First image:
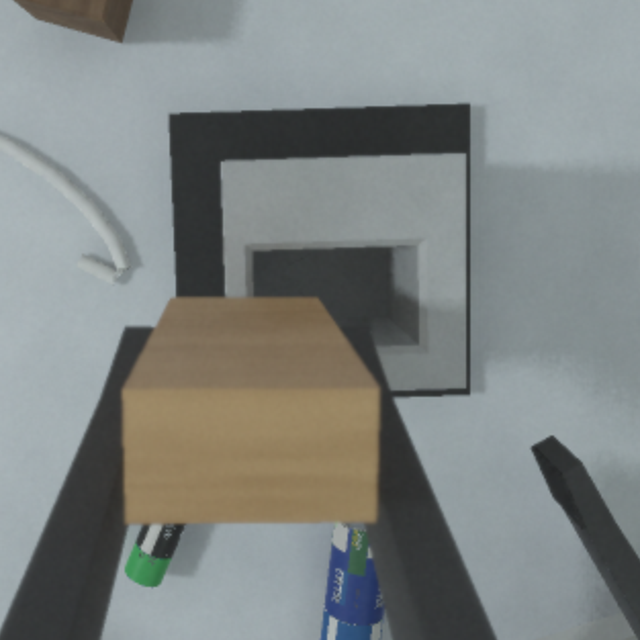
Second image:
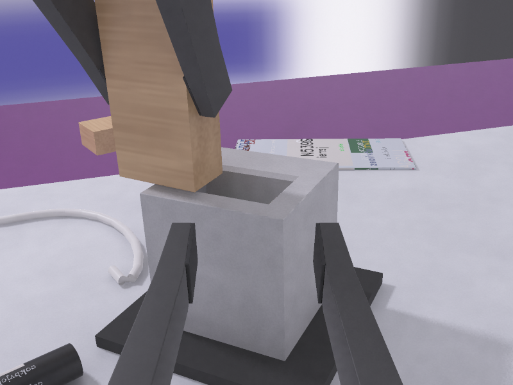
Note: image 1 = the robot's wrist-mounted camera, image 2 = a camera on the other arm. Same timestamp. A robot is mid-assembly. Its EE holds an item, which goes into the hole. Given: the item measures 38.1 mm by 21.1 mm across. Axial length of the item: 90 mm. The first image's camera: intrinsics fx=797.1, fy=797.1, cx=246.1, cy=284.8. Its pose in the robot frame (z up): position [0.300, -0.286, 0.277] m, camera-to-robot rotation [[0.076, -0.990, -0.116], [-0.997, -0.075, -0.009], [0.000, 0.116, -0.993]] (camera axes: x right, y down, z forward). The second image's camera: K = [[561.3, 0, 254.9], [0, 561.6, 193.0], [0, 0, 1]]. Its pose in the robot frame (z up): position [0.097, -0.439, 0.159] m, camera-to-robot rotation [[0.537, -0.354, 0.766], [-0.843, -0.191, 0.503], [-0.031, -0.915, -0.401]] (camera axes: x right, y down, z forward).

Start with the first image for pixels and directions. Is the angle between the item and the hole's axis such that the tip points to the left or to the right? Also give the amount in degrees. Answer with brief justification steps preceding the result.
Tip at [244, 337]
50 mm back along its center line: [247, 387]
If it were straight, that would be at [243, 382]
The difference has a component of 3.9 px to the right
At about 5.02 px/mm, that's 3.9 / 5.02 = 0.8 mm
Its back end leans asin(0.8 / 50) = 1° that way, so its tip points to the left
Answer: left, 1°
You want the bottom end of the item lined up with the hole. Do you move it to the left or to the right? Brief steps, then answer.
Tip at [244, 337], hole at [336, 299]
Gap along the axis ≈ 2.3 mm
Pushed straight in, it lands at [244, 335]
Its miss has a component of 92.6 px to the left
Scale that way ≈ 3.79 px/mm
Offset = 92.6 / 3.79 = 24.4 mm
Answer: right
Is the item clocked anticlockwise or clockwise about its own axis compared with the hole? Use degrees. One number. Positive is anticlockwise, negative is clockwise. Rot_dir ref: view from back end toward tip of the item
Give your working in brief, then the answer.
Across its tip, its midline runs from [171, 337] to [317, 337]
Matched to the hole, that would run from [171, 339] to [317, 334]
So it's rolled about 2° clockwise
Answer: -2
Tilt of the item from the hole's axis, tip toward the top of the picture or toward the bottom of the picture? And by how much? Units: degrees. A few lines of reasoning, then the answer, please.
Tip at [244, 337]
50 mm back along its center line: [247, 387]
If it were straight, that would be at [243, 382]
The difference has a component of 5.2 px toward the bottom of the picture
At about 4.92 px/mm, that's 5.2 / 4.92 = 1.1 mm
Its back end leans asin(1.1 / 50) = 1° that way, so its tip points toward the top of the picture
Answer: up, 1°
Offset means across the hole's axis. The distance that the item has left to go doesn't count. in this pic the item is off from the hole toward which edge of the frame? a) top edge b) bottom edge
b
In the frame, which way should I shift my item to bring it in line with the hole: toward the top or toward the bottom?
top
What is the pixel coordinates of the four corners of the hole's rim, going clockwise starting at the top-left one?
[252, 251], [419, 245], [420, 346], [255, 351]
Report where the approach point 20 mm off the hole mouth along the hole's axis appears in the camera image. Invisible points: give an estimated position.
[346, 310]
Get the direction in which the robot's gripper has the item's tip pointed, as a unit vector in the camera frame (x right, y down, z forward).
[-0.02, -0.14, 0.99]
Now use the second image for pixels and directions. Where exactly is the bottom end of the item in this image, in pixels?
[171, 175]
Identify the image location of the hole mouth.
[232, 181]
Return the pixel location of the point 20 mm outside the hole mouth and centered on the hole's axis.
[230, 135]
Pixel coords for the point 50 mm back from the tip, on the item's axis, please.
[159, 55]
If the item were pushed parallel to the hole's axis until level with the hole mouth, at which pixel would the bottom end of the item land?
[171, 180]
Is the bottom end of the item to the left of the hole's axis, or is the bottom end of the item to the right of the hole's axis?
left
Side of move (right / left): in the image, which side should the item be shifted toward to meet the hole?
Right
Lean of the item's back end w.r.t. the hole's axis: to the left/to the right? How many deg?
0°
